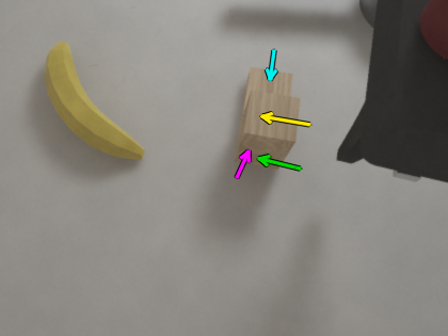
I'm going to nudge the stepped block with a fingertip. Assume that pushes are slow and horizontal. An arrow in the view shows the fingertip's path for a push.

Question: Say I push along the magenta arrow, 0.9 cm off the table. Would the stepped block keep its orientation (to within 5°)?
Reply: Yes
